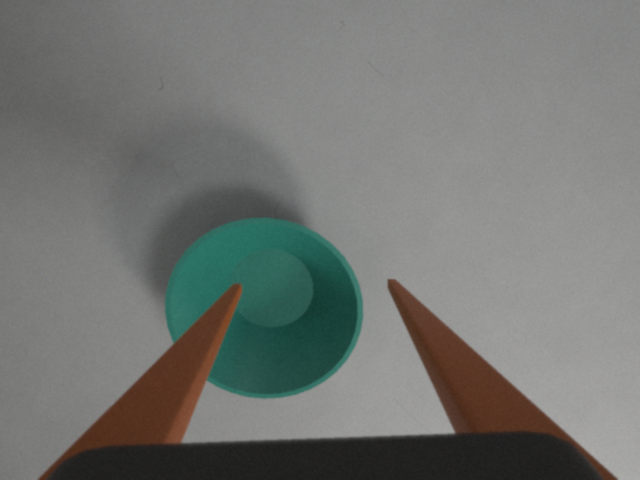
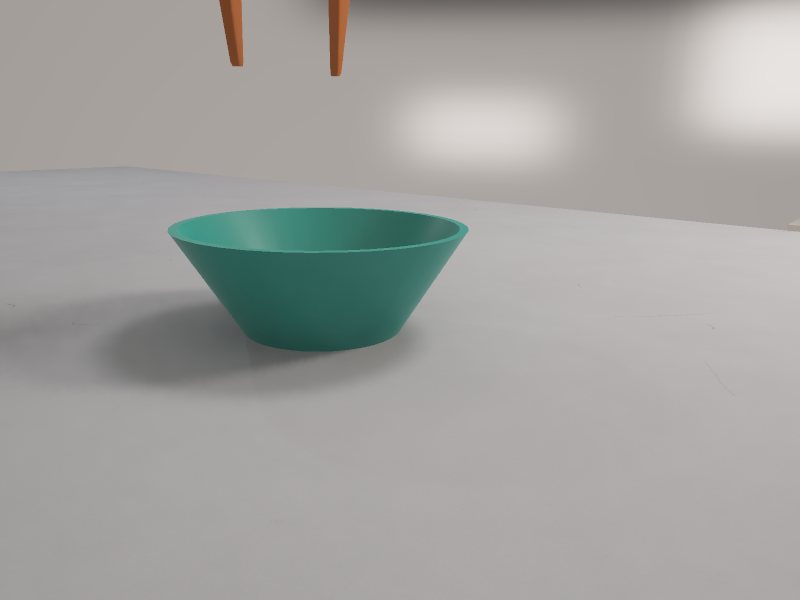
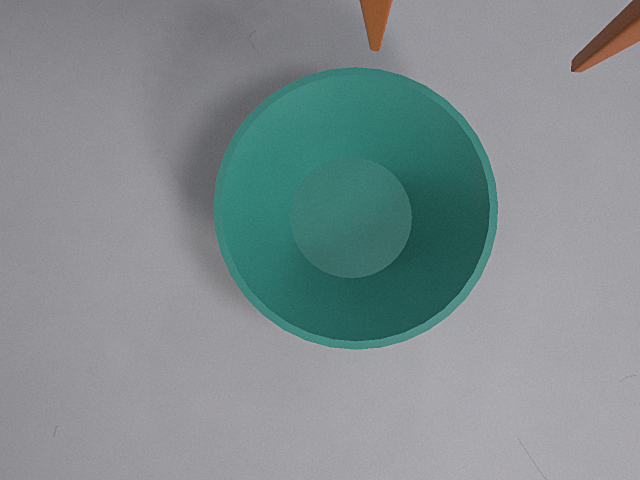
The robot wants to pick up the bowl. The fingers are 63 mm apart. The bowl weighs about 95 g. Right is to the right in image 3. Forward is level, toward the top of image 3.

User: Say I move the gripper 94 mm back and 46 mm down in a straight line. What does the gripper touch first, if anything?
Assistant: Nothing
